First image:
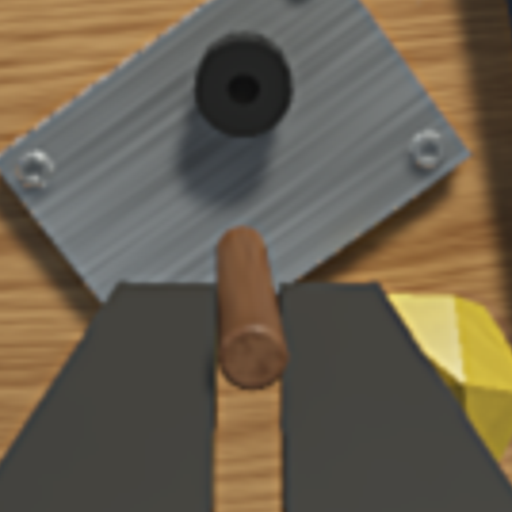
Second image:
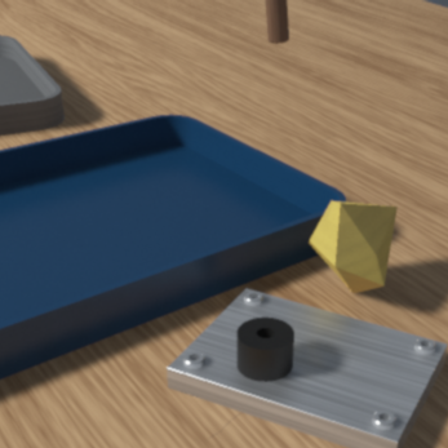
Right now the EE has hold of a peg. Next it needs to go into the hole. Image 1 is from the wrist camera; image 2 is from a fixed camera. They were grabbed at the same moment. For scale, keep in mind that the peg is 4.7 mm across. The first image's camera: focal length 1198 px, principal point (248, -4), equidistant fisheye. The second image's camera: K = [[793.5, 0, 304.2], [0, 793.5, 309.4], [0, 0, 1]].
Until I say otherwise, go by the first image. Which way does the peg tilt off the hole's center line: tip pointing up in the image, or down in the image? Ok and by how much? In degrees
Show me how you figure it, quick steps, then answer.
Tip at (241, 249)
30 mm back along its center line: (251, 342)
If it were straight, that would be at (238, 378)
The difference has a component of 34.7 px up in the image
At about 12.98 px/mm, that's 34.7 / 12.98 = 2.7 mm
Its rear end leans asin(2.7 / 30) = 5° that way, so its tip points down in the image
Answer: down, 5 degrees
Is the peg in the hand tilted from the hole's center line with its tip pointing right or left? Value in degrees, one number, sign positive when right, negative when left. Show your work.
Tip at (241, 249)
30 mm back along its center line: (251, 342)
If it were straight, that would be at (238, 378)
The difference has a component of 12.6 px right
At about 14.33 px/mm, that's 12.6 / 14.33 = 0.9 mm
Its rear end leans asin(0.9 / 30) = 2° that way, so its tip points left
Answer: -2
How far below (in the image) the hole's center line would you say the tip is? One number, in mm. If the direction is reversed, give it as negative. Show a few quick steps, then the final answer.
Tip at (241, 249), hole at (243, 89)
Gap along the axis ≈ 77.2 mm
Pushed straight in, it lands at (244, 99)
Its miss has a component of 10.3 px down in the image
Scale that way ≈ 6.26 px/mm
Offset = 10.3 / 6.26 = 1.6 mm
Answer: +1.6
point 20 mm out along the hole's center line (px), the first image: (242, 114)
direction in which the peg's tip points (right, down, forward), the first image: [-0.03, -0.01, 1.00]
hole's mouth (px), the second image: (265, 333)
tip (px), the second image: (278, 41)
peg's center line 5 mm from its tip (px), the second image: (277, 17)
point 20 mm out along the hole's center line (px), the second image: (267, 269)
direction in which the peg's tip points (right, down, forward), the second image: [0.05, 0.83, 0.56]
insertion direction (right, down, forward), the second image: [-0.05, 0.84, 0.54]
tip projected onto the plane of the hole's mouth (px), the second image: (270, 331)
